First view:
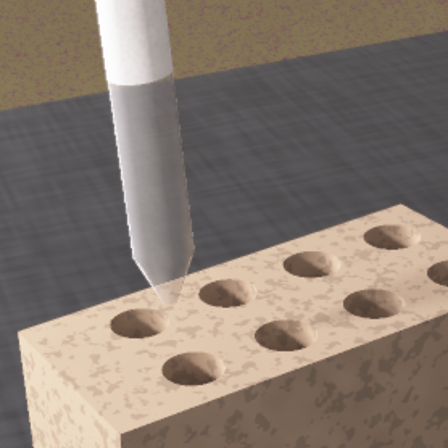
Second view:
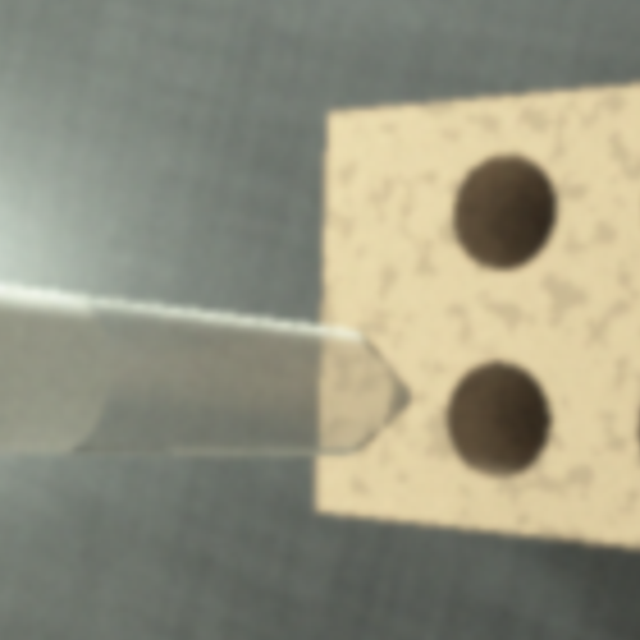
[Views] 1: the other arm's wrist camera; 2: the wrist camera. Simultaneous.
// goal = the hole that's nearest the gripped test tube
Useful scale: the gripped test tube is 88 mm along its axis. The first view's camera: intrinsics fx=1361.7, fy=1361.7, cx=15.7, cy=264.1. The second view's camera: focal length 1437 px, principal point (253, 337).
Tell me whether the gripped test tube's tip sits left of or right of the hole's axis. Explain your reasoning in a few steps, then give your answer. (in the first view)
Tip at (169, 301), hole at (193, 368)
Gap along the axis ≈ 14.4 mm
Pushed straight in, it lands at (174, 367)
Its miss has a component of 18.4 px left
Scale that way ≈ 5.38 px/mm
Offset = 18.4 / 5.38 = 3.4 mm
=> Left
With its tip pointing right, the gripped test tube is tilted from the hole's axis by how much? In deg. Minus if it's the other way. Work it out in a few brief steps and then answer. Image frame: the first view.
Tip at (169, 301)
50 mm back along its center line: (135, 39)
If it were straight, that would be at (150, 39)
The difference has a component of 15.0 px left
At about 6.04 px/mm, that's 15.0 / 6.04 = 2.5 mm
Its rear end leans asin(2.5 / 50) = 3° that way, so its tip points right
=> 3
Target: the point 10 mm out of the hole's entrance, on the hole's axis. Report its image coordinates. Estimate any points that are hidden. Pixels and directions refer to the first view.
(190, 322)
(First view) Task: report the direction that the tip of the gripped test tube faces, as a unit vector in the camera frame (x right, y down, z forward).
[0.16, 0.89, 0.43]
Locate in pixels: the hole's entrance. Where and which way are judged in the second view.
(497, 419)
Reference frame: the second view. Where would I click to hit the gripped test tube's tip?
(400, 397)
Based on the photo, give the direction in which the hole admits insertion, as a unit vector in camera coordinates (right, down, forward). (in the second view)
[0.60, 0.03, 0.80]
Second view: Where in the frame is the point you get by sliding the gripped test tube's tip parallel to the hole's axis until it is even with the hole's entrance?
(474, 396)
